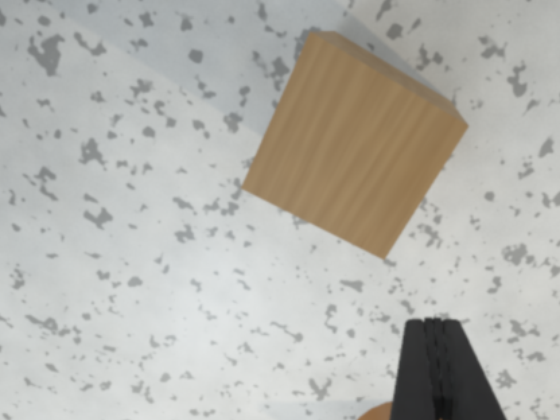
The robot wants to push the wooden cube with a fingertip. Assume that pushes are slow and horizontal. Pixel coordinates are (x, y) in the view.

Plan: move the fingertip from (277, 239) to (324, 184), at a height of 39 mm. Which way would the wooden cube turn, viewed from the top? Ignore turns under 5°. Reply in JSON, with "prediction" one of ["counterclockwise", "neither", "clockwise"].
{"prediction": "neither"}
